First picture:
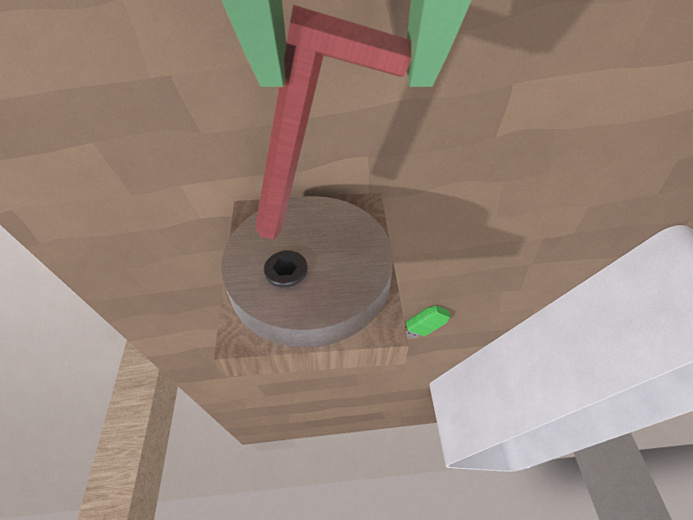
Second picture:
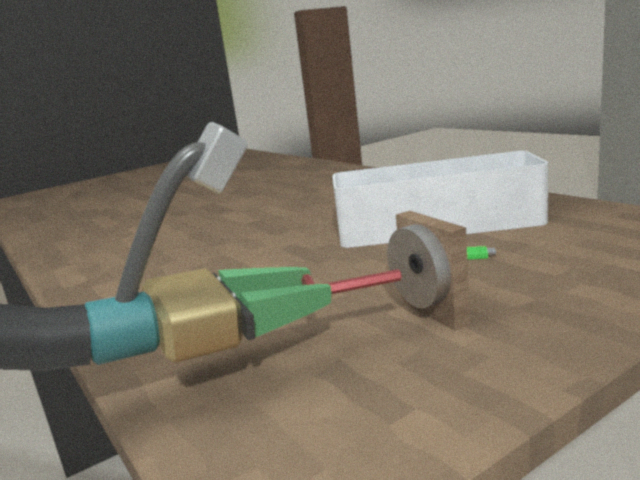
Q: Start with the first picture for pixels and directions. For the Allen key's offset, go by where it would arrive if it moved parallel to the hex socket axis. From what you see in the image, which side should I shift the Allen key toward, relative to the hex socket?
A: The right

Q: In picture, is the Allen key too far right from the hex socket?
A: No

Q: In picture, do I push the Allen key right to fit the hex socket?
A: Yes

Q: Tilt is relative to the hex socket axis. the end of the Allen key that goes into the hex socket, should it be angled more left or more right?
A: right

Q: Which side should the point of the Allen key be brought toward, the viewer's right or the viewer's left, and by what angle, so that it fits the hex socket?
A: The viewer's right, 16°

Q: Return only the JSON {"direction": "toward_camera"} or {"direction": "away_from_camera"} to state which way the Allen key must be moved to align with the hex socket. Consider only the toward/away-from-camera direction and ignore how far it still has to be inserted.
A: {"direction": "toward_camera"}

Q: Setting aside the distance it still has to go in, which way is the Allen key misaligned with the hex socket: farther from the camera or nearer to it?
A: Farther

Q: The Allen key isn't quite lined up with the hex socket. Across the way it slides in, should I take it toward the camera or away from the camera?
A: toward
